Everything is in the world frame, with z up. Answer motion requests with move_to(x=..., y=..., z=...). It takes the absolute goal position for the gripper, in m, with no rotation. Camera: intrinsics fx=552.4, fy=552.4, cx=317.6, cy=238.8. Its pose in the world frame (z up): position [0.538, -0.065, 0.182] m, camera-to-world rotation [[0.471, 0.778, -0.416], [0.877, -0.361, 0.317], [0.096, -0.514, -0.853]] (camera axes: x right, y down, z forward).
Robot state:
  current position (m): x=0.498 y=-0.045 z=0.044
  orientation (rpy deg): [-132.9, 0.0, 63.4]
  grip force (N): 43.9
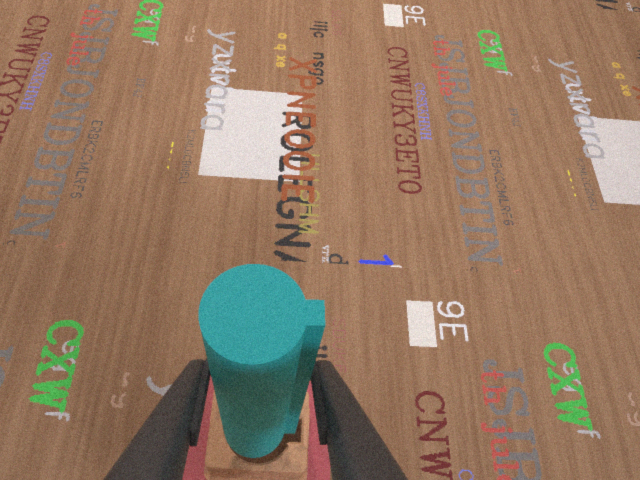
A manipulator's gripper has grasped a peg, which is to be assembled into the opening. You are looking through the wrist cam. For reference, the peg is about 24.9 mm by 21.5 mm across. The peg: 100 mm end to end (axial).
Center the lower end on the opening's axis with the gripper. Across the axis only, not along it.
move_to(x=0.498, y=-0.043, z=0.044)
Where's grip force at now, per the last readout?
43.9 N
